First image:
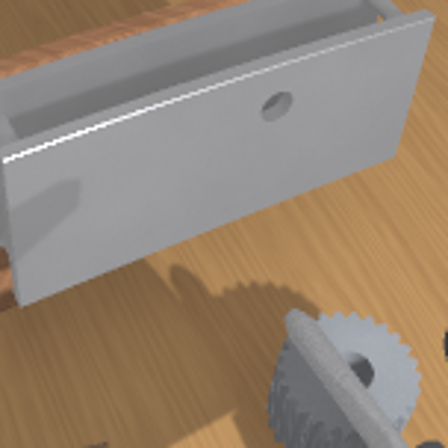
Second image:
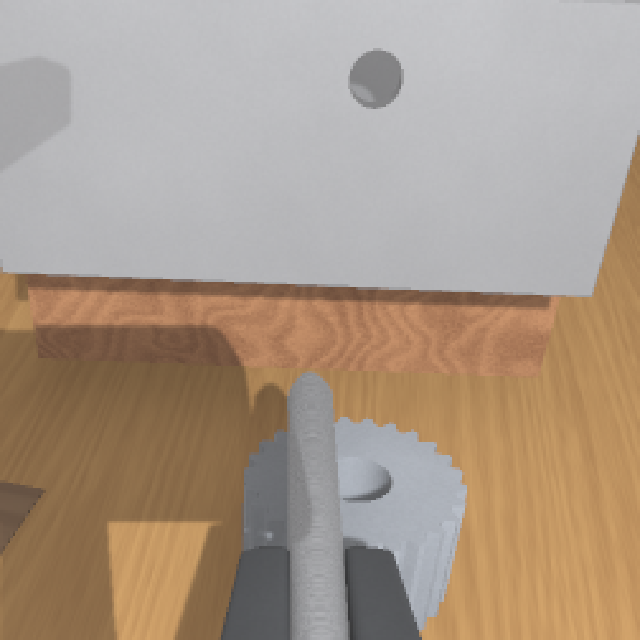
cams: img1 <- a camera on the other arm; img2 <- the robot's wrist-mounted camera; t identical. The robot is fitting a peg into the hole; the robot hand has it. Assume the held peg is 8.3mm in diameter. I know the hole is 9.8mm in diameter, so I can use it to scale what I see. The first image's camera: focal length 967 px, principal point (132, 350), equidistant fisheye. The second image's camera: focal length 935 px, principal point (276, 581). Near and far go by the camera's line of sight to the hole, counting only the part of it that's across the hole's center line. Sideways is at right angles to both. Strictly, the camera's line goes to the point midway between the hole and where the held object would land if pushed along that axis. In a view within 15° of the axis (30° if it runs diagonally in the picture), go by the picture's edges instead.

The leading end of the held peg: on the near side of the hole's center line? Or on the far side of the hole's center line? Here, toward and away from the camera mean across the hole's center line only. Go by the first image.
Far side
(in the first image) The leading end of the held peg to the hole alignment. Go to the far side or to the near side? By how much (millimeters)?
Near side, 32 mm
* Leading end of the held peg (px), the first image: (291, 314)
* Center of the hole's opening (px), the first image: (277, 106)
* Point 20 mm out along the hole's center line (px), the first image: (321, 156)
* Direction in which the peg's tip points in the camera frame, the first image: [-0.47, -0.74, 0.48]
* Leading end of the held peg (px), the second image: (309, 382)
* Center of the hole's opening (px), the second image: (376, 79)
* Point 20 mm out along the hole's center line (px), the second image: (384, 115)
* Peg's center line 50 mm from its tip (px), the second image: (316, 560)
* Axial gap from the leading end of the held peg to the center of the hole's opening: 33 mm
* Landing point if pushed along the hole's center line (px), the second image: (306, 301)
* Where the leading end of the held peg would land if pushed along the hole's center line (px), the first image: (228, 231)
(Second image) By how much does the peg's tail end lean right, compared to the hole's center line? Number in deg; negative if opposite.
0
